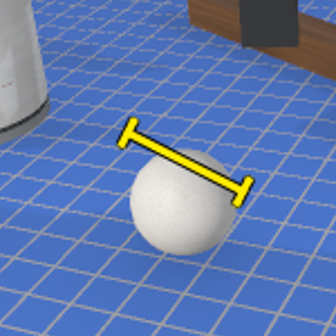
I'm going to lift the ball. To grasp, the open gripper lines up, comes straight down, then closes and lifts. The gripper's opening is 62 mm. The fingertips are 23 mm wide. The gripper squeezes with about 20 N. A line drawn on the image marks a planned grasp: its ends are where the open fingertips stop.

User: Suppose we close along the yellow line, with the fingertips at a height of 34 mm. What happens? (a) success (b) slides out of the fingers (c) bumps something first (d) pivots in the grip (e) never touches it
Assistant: b
